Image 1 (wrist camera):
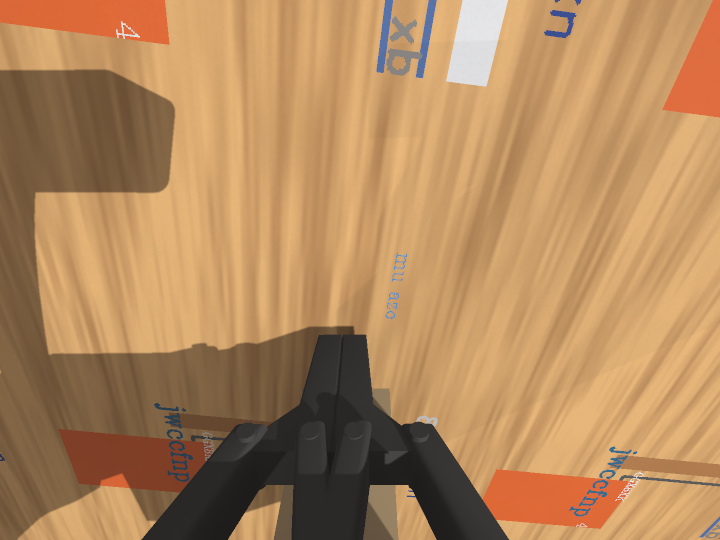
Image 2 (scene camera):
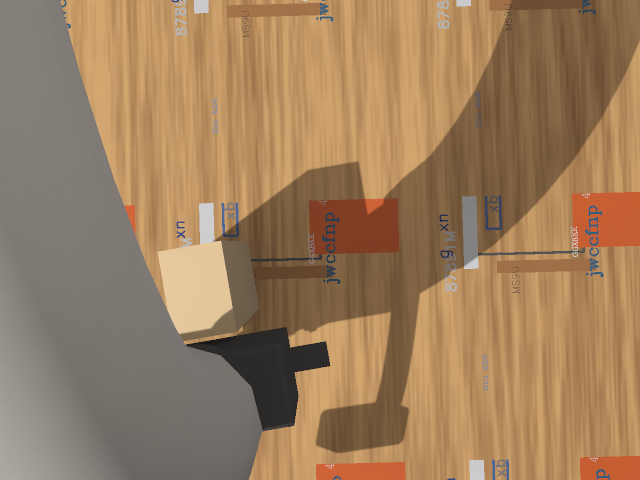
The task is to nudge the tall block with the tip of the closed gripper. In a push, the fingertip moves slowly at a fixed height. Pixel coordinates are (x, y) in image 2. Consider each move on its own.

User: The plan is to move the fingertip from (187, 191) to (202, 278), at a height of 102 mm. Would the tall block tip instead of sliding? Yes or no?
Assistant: Yes

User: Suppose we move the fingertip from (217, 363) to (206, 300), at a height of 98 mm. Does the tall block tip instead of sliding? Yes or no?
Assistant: Yes
